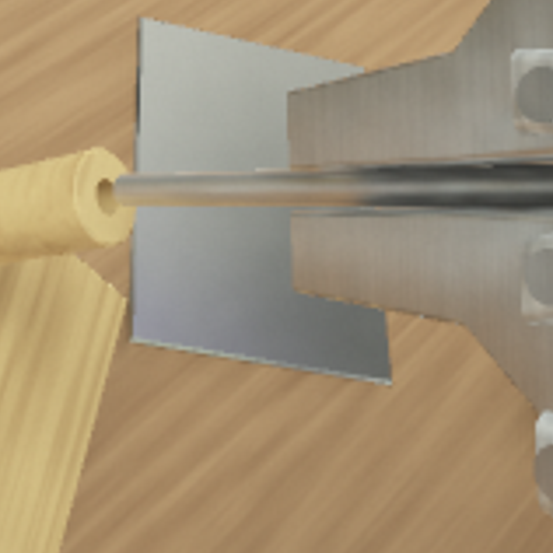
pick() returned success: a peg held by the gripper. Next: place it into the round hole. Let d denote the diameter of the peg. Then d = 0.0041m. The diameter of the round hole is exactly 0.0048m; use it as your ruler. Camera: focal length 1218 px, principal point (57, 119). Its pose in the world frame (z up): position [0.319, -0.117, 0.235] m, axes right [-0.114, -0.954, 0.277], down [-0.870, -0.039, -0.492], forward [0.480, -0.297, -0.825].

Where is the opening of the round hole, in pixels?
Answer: (107, 196)

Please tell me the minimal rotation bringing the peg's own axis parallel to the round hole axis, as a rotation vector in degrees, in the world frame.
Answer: [4, 8, 6]

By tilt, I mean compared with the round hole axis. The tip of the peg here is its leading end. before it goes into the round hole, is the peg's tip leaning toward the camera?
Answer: no

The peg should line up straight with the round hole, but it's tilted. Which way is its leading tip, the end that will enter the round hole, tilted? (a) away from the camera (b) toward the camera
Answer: a

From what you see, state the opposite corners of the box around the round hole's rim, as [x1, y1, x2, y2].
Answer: [95, 178, 118, 214]

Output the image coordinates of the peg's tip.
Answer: (124, 189)

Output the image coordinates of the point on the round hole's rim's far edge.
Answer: (118, 194)

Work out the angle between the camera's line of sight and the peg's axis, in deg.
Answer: 46

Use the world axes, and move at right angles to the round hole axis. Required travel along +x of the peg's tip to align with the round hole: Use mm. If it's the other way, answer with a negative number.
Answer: 1.1

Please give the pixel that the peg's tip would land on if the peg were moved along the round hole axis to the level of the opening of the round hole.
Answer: (87, 197)

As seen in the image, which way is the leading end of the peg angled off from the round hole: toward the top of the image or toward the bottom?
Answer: top

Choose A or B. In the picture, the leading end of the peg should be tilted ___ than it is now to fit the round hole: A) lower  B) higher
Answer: A

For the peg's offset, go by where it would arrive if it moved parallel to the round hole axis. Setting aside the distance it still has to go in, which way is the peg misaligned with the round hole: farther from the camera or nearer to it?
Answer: Nearer

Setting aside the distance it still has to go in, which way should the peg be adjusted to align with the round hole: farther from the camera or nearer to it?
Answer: Farther

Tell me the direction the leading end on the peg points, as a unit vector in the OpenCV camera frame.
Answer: [-0.68, 0.05, 0.73]

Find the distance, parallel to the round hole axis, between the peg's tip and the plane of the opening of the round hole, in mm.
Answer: 6.1 mm

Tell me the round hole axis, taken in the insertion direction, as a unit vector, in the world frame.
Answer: [0.22, 0.52, -0.82]

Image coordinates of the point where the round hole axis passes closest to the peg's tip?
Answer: (144, 189)
